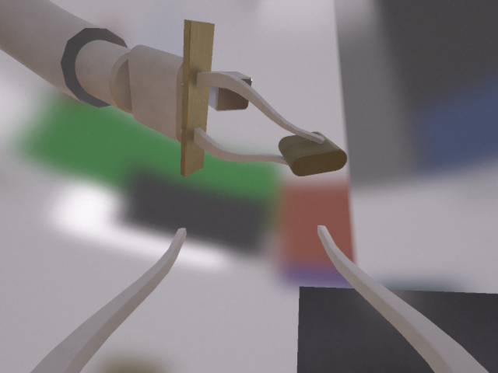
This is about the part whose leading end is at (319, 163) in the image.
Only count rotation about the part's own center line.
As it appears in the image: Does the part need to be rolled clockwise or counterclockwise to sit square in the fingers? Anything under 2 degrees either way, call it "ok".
Clockwise
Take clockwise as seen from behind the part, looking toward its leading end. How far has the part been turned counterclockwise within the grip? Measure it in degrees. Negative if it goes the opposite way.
-17
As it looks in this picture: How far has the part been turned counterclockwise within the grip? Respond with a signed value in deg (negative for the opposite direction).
17
